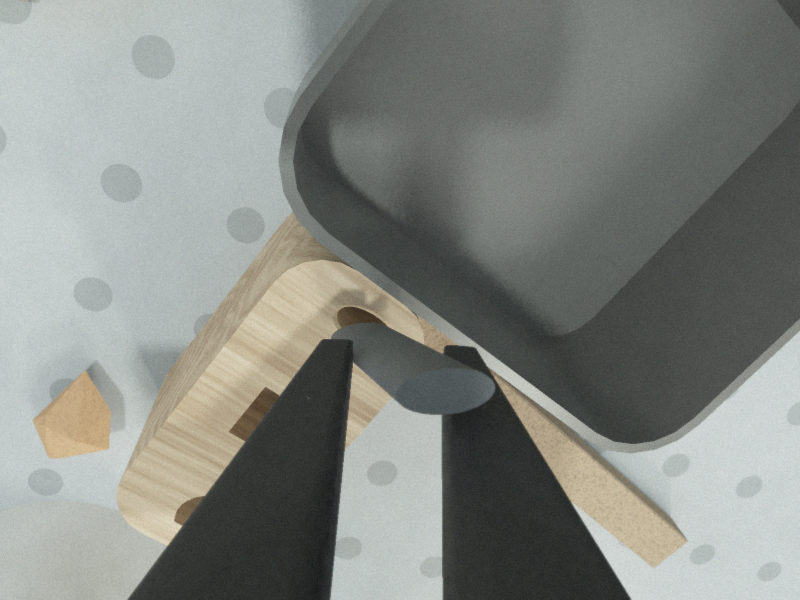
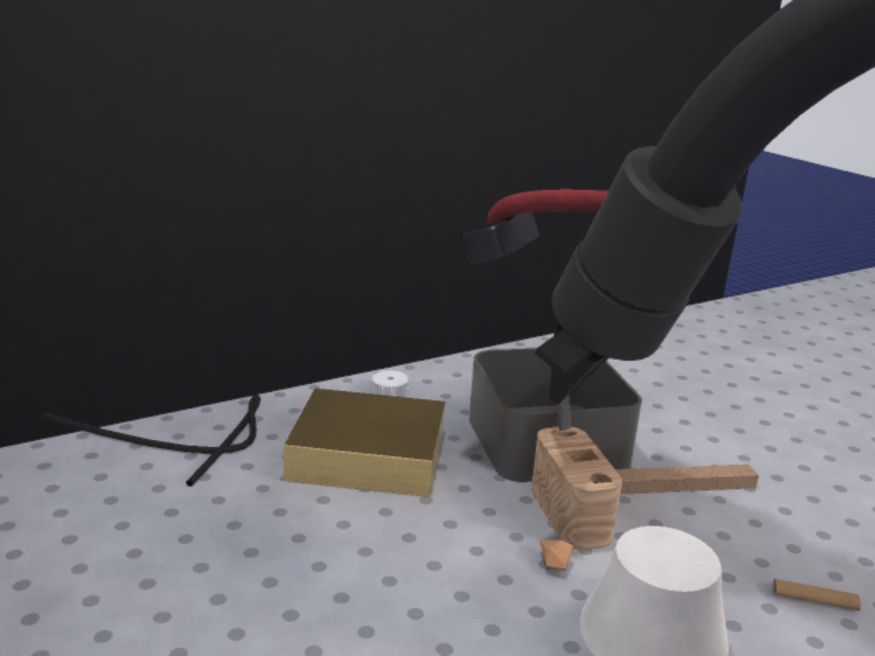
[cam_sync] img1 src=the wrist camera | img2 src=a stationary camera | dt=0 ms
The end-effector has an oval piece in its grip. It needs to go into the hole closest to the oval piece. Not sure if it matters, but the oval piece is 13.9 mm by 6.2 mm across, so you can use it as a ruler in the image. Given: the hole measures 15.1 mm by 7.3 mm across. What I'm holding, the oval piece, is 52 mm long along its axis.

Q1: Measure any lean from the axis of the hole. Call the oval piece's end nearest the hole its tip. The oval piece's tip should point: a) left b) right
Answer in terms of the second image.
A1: a
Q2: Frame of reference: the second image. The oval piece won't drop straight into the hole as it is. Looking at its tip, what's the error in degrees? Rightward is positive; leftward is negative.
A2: +12°
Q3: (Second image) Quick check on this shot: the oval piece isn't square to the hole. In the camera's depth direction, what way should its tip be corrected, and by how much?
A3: Away from the camera, 16°
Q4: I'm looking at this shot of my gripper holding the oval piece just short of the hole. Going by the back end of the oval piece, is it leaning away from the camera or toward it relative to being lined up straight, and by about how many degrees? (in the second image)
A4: Away from the camera, 16°
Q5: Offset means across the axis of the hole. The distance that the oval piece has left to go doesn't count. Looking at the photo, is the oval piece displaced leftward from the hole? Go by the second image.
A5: Yes
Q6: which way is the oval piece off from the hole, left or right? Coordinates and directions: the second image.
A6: left
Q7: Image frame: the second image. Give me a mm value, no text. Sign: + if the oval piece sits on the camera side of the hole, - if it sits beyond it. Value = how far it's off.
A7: 0.7
